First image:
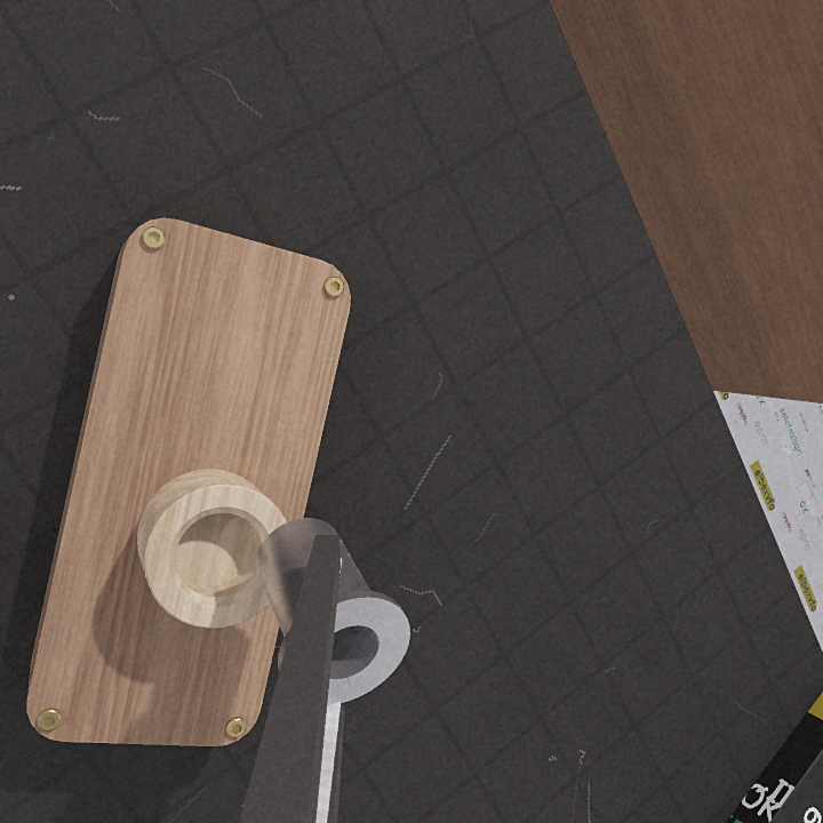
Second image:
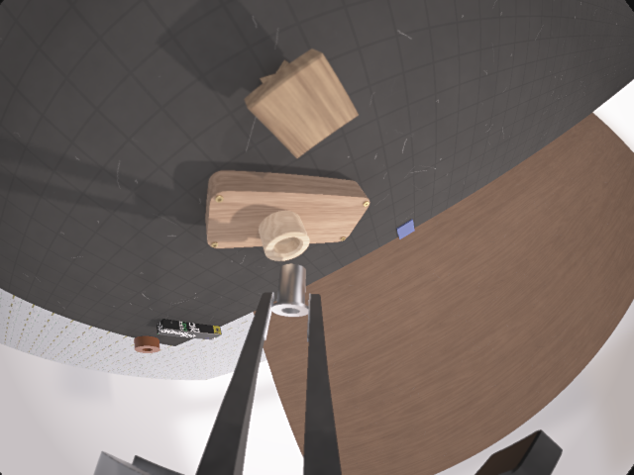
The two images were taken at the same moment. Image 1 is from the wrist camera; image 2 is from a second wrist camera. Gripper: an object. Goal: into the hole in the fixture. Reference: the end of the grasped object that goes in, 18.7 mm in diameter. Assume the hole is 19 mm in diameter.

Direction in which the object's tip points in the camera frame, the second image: [0.02, -0.81, 0.59]
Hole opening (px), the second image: (287, 247)
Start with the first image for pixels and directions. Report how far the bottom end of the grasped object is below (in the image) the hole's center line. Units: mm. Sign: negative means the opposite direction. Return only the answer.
-1.7
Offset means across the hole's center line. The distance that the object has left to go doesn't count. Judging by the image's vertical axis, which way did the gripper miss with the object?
Up
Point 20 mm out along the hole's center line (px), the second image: (296, 272)
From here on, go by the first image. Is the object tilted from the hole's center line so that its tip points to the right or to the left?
Left
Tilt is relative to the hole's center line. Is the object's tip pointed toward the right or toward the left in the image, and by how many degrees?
Toward the left, 3°
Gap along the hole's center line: 10.2 mm
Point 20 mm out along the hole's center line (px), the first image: (239, 584)
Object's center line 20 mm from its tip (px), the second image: (291, 296)
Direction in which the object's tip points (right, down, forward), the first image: [-0.40, -0.45, 0.80]
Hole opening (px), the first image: (221, 557)
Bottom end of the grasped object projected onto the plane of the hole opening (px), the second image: (288, 258)
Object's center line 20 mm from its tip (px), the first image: (328, 615)
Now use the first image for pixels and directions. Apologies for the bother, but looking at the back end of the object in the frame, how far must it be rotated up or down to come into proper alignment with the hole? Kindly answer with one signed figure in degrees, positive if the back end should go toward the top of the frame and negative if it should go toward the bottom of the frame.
+21°
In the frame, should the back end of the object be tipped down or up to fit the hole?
up
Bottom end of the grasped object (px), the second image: (293, 270)
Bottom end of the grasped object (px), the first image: (298, 554)
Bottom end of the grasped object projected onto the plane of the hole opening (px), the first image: (286, 542)
